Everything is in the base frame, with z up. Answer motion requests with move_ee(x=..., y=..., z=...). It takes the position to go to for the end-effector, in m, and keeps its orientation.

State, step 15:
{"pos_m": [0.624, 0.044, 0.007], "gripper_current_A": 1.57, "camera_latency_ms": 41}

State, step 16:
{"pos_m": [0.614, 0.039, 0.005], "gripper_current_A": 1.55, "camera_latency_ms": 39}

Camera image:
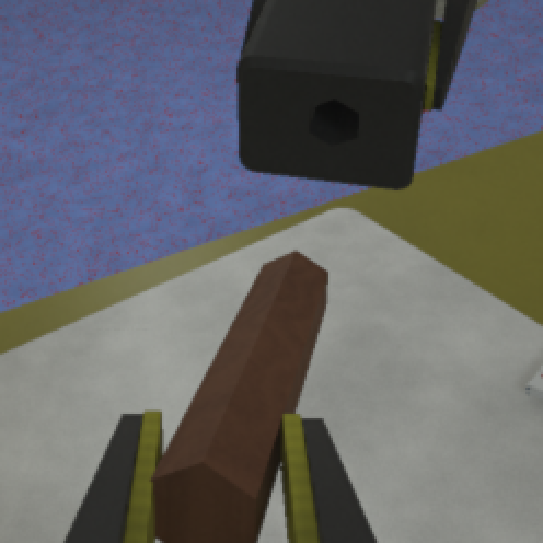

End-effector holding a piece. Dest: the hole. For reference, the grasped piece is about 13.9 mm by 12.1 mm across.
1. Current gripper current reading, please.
1.55 A
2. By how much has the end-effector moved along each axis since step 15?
[-0.010, -0.005, -0.002]
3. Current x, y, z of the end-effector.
[0.614, 0.039, 0.005]
